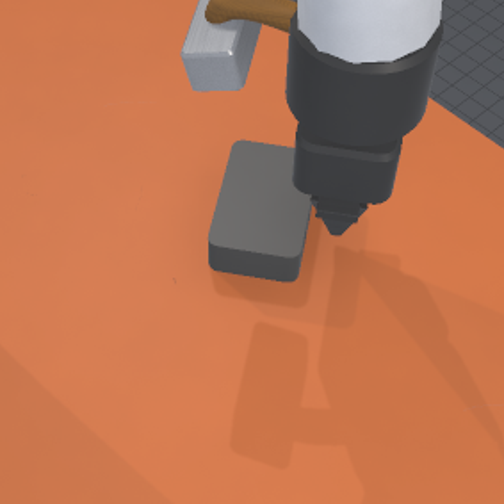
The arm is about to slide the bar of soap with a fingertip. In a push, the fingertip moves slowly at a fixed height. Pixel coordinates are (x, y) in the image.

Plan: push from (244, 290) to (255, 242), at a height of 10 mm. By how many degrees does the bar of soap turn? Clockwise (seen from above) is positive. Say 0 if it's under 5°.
0
